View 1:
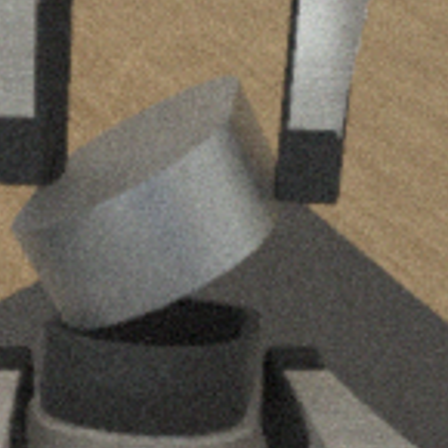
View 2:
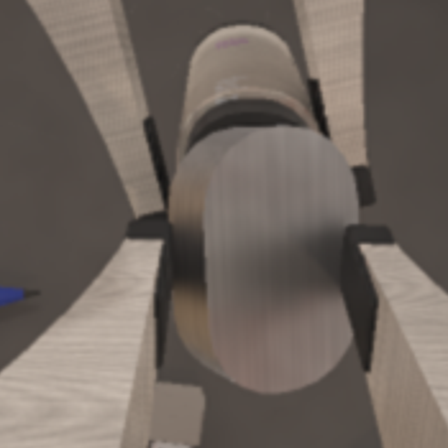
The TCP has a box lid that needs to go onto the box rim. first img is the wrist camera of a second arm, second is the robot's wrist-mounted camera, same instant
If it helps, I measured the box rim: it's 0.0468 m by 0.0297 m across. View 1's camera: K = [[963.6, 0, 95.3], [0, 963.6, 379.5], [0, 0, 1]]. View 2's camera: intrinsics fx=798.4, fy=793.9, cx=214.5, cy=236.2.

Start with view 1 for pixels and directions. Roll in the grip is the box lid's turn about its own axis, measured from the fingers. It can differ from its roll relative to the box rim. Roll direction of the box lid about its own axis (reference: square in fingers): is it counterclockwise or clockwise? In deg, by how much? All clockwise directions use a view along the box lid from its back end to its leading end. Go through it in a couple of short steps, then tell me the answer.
Across its leading end, its midline runs from [80, 282] to [280, 193]
Square in the fingers, that would run from [81, 279] to [279, 196]
So it's rolled about 4° counterclockwise
So: counterclockwise, 4°
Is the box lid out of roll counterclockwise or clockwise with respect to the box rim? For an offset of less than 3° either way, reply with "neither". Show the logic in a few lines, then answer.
Across its leading end, its midline runs from [80, 282] to [280, 193]
Matched to the box rim, that would run from [79, 283] to [280, 193]
So it's rolled about 1° clockwise
So: neither
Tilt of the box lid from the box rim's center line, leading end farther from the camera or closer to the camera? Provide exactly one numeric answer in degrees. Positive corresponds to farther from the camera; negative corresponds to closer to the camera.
+13
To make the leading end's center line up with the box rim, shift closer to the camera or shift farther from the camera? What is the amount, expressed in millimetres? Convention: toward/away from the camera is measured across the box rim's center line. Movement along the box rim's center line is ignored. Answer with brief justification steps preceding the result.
View 1: leading end at [175, 240], box rim at [158, 318]
View 2: leading end at [245, 251], box rim at [250, 215]
Let g be the gap along the axis, d the offset away from view 1's camera, and s the offset to the right in view 1
s ≈ 1.9 mm
In view 1 it looks 12.0 mm out along the axis: 0.98 g + 0.18 d = 12.0
In view 2 it looks 7.3 mm out along the axis: 0.39 g + 0.92 d + 0.05 s = 7.3
Solving: g = 11.7 mm, d = 2.9 mm
So: closer, 2.9 mm
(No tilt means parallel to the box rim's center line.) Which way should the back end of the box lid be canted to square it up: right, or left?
It should be canted right.
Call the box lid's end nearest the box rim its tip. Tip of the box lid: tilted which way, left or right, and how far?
30° to the right
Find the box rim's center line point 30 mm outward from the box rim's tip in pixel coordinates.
[171, 114]
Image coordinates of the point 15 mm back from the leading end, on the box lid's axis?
[130, 152]
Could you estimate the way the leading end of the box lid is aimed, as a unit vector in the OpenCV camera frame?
[0.47, 0.81, 0.36]
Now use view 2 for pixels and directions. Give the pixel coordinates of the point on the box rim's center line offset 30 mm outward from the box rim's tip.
[256, 279]
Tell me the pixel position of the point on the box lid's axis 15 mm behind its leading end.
[284, 261]
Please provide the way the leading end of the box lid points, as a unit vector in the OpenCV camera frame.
[-0.46, -0.12, 0.88]
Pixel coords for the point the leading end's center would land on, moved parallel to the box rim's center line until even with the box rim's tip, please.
[244, 228]
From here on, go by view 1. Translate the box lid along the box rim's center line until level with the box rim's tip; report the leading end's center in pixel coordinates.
[170, 315]
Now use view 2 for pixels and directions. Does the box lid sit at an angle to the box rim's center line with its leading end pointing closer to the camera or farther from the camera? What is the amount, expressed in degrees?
farther, 15°
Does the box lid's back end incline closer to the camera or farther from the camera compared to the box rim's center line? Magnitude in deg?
closer, 15°
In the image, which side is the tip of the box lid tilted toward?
Left
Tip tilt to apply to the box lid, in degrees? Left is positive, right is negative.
-29°
